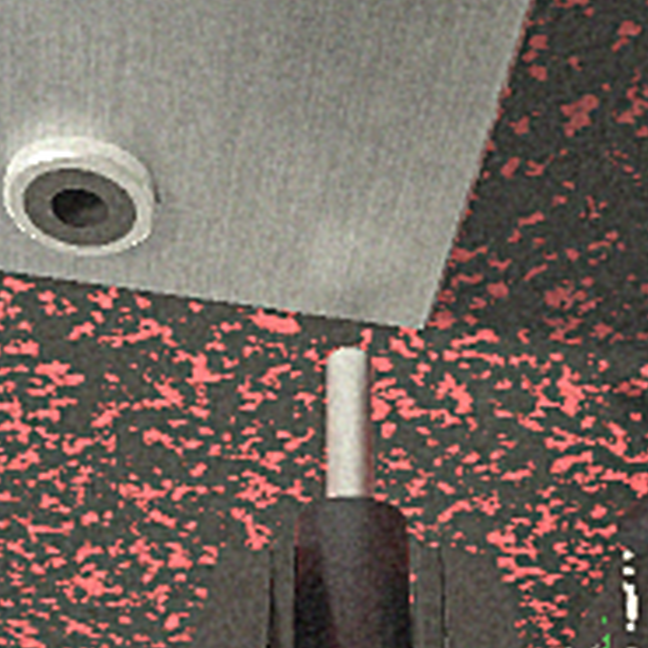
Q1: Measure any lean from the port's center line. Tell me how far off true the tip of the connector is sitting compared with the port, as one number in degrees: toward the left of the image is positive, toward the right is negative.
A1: 3°
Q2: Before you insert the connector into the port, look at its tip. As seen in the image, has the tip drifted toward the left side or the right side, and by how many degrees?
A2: The left side, 3 degrees
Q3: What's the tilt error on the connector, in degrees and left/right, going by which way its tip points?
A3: 3° left
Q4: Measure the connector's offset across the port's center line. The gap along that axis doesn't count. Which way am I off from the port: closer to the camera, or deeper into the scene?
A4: Deeper into the scene.
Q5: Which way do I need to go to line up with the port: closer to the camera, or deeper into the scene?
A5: Closer to the camera.
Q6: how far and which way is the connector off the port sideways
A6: 24.1 mm right
